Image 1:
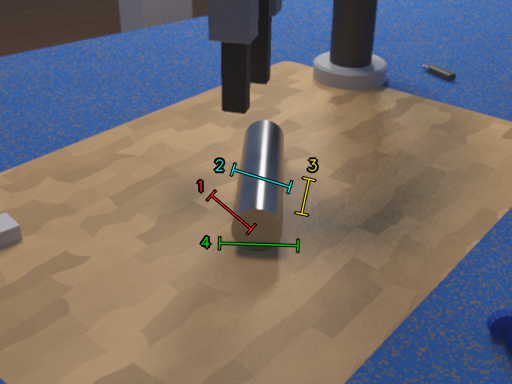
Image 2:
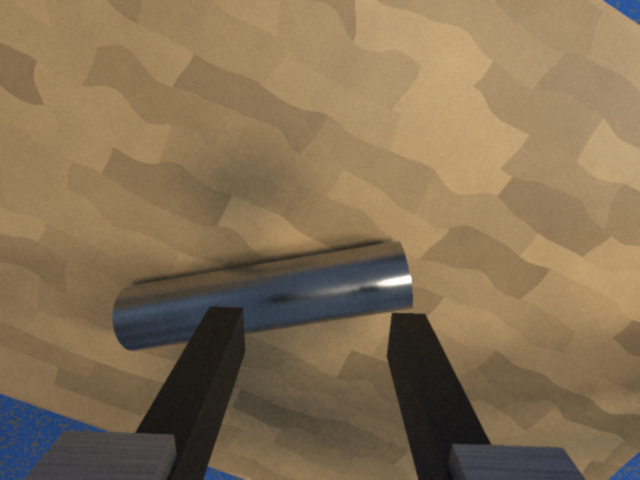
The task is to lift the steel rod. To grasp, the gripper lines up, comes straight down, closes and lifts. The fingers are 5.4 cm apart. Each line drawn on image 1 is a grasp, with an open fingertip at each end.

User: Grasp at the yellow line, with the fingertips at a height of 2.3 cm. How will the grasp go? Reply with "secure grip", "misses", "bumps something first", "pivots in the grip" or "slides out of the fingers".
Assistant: misses
